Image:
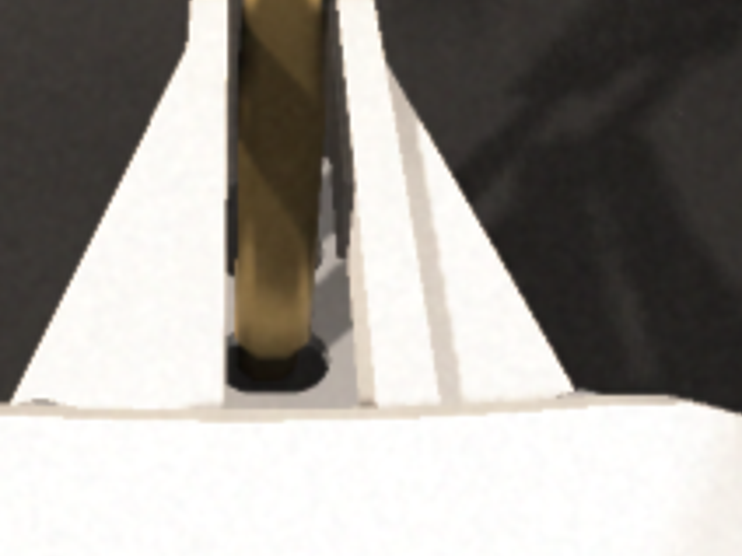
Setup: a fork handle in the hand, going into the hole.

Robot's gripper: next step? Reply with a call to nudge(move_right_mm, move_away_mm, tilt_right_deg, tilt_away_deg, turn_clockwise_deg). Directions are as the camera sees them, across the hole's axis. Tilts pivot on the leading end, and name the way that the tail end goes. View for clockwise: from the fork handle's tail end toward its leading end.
nudge(0.0, 0.0, 0, 0, 0)
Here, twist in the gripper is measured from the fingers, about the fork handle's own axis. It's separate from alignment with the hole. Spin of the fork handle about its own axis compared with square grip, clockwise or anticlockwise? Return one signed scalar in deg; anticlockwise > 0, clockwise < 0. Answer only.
0
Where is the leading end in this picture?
(272, 349)
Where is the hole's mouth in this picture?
(272, 359)
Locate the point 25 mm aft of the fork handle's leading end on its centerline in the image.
(275, 239)
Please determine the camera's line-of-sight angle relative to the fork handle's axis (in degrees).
35
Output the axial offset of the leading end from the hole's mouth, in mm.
3
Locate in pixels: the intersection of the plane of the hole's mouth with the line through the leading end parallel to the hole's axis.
(272, 359)
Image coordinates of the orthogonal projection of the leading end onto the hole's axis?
(272, 349)
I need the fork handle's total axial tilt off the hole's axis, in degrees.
0
